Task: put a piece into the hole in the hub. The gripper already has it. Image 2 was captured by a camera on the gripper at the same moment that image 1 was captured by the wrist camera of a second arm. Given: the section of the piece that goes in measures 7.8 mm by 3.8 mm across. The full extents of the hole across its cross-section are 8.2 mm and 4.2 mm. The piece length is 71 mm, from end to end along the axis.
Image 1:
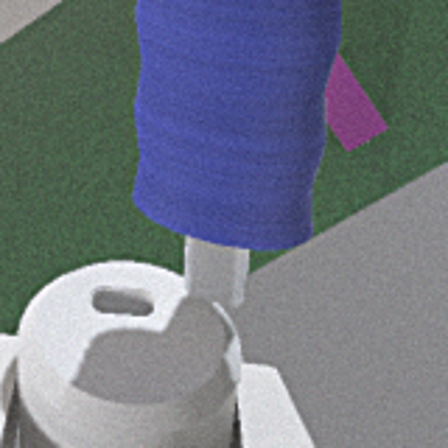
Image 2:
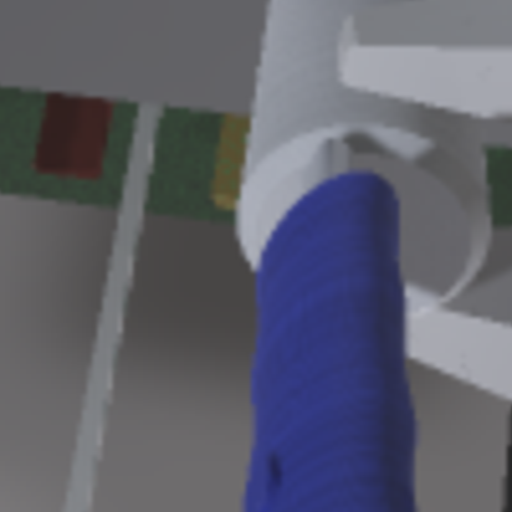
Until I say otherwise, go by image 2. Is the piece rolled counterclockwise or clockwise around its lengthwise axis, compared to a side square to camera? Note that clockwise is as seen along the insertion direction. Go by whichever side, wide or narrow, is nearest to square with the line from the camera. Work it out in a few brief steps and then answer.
Across its tip, its midline runs from (309, 159) to (342, 171)
Square to the camera, that would run from (307, 165) to (343, 165)
So it's rolled about 25° clockwise
Answer: clockwise
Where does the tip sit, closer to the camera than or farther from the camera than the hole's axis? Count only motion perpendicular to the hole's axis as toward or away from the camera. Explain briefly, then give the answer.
Image 2: tip at (325, 165), hole at (323, 241)
Image 1: tip at (213, 291), hole at (122, 300)
Let g be the gap along the axis, d the offset away from image 2's camera, and s the offset to the right in image 2
s ≈ -0.3 mm
In image 2 it looks -7.9 mm out along the axis: 0.64 g + 0.77 d = -7.9
In image 1 it looks 11.7 mm across the axis (right is positive): -1.0 d + 0.09 s = 11.7
Solving: g = 1.8 mm, d = -11.7 mm
Answer: closer
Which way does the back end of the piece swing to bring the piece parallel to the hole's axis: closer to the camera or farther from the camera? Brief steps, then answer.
Tip at (325, 165)
30 mm back along its center line: (327, 385)
If it were straight, that would be at (310, 373)
The difference has a component of 10.6 px farther from the camera
At about 8.32 px/mm, that's 10.6 / 8.32 = 1.3 mm
Its back end leans asin(1.3 / 30) = 2° that way, so its tip points closer to the camera
Answer: closer
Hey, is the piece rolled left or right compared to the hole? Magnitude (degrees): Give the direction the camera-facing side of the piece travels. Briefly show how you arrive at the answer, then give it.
Across its tip, its midline runs from (309, 159) to (342, 171)
Matched to the hole, that would run from (307, 164) to (343, 167)
So it's rolled about 17° right
Answer: right, 17°
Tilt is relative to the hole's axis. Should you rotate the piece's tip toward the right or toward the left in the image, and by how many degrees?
Toward the right, 3°
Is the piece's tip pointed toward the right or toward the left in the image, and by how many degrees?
Toward the left, 3°
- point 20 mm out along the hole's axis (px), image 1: (130, 171)
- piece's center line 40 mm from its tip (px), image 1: (235, 13)
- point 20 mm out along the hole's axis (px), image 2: (313, 373)
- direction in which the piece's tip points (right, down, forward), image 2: [0.07, -0.54, 0.84]
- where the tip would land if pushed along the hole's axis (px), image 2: (326, 155)
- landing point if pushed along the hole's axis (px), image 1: (212, 302)
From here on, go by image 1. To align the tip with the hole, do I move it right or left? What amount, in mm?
left, 11.5 mm
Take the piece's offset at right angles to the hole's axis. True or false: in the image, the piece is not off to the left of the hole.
True
